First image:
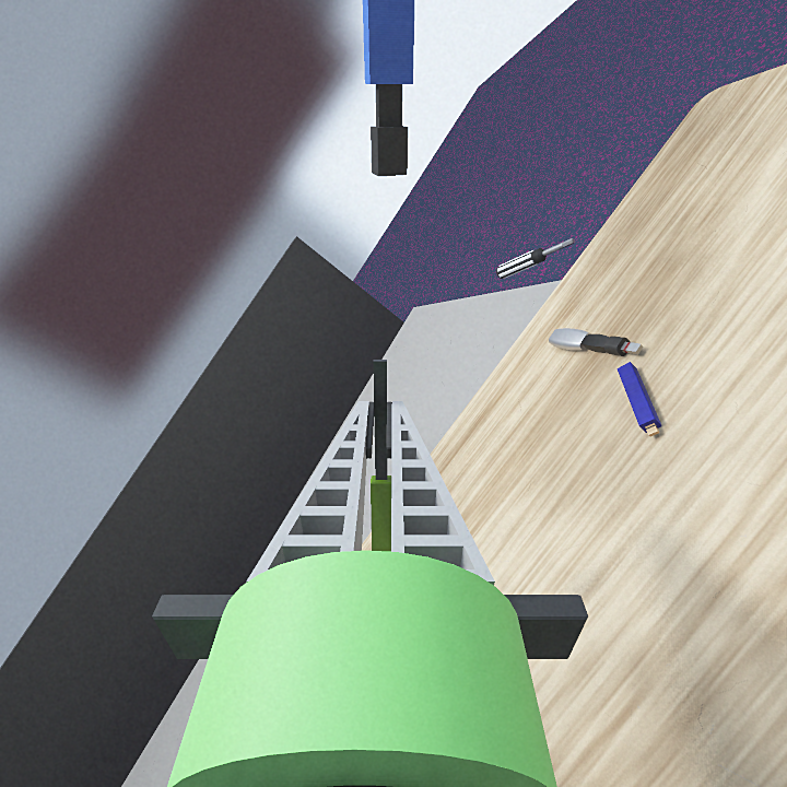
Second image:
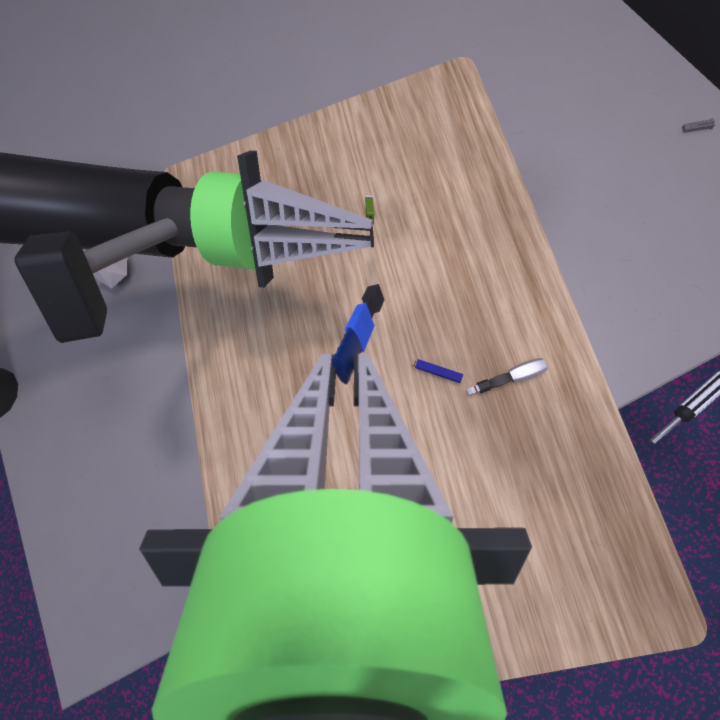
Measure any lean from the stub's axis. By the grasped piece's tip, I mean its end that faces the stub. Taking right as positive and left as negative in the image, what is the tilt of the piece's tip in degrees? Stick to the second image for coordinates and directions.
14.1°
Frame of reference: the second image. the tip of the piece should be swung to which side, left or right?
left
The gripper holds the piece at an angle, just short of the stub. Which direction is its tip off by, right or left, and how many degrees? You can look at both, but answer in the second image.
Right, 14.1 degrees
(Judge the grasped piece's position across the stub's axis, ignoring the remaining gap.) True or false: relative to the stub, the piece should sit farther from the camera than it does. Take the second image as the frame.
False
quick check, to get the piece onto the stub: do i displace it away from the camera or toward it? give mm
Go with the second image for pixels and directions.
toward the camera, 3.8 mm
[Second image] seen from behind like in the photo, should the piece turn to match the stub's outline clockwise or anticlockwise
clockwise
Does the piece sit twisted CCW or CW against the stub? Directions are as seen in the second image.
It sits twisted 21.0° CCW.
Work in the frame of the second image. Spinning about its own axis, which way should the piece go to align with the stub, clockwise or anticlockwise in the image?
It should go clockwise.
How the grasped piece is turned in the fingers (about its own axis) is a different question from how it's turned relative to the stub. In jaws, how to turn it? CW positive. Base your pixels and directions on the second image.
+21.0°
